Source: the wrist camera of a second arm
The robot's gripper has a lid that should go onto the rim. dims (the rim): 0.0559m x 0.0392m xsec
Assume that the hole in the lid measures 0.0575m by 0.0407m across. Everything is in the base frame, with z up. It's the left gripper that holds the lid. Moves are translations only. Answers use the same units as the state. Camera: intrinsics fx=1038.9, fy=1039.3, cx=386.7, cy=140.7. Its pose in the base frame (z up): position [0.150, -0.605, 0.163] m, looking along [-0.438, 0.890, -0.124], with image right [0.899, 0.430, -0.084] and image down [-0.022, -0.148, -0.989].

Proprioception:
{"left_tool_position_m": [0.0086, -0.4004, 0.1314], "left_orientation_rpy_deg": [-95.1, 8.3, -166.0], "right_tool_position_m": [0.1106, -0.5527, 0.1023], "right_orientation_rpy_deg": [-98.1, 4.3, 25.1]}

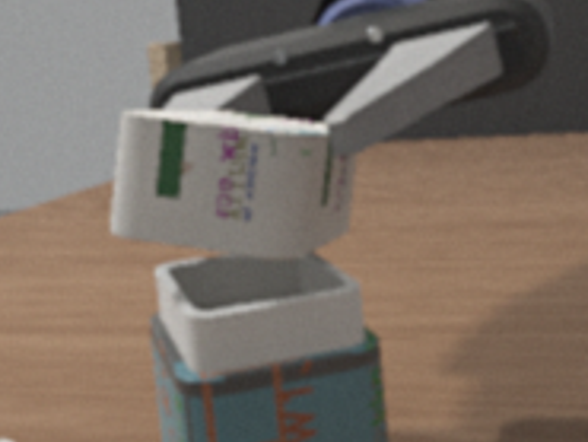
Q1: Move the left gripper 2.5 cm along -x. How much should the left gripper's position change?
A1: [-0.0250, 0.0000, 0.0000]
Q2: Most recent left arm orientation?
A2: [-95.1, 8.3, -166.0]
